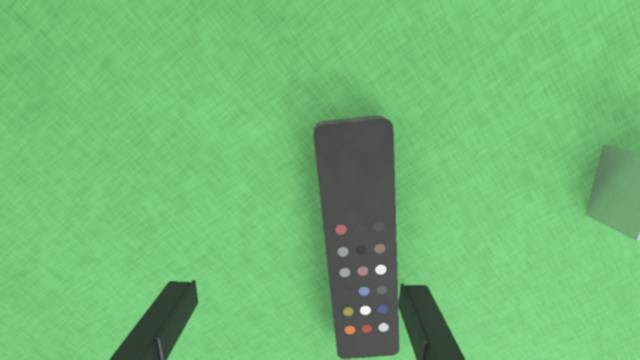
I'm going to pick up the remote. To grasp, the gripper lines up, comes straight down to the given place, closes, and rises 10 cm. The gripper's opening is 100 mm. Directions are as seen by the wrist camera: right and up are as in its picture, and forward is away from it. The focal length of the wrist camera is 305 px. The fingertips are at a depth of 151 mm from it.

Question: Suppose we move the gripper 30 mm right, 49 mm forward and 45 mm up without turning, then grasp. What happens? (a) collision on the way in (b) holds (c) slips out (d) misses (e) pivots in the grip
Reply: b

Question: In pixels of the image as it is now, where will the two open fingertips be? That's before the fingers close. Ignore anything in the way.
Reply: [272, 195] and [425, 197]

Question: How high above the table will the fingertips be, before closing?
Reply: 6 mm
